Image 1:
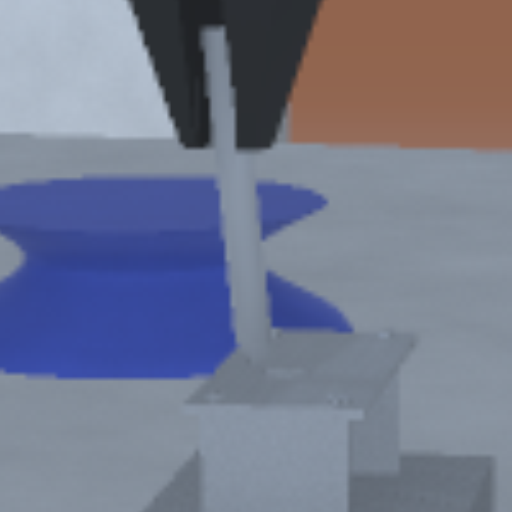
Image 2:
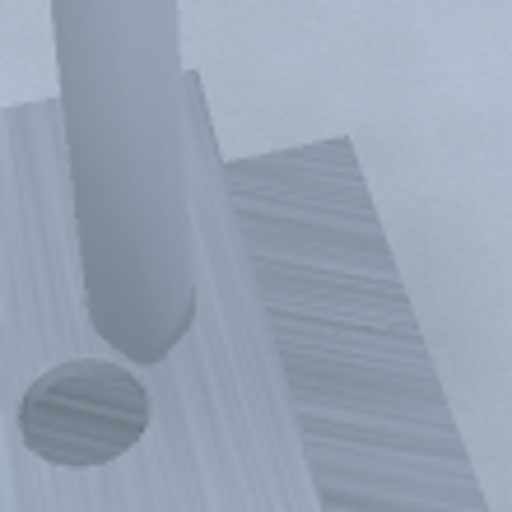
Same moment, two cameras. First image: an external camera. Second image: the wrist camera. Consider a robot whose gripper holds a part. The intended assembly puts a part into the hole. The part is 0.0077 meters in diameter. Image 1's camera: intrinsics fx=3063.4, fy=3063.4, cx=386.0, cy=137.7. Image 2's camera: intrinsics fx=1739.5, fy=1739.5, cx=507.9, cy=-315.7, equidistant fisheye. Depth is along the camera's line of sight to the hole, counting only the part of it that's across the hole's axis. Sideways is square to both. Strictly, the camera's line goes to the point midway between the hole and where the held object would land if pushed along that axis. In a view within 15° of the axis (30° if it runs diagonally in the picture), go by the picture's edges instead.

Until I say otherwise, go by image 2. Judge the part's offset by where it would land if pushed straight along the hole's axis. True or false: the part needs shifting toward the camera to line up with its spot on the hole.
True
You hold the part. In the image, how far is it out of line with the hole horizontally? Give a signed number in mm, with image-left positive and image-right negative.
-6 mm
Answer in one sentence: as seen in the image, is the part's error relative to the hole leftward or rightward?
Its error is rightward.
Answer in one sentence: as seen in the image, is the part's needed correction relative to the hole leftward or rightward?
Its needed correction is leftward.
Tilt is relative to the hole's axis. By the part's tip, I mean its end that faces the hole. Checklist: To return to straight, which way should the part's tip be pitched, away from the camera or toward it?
The tip should be pitched 2° away from the camera.
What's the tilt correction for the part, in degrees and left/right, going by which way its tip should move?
6° right
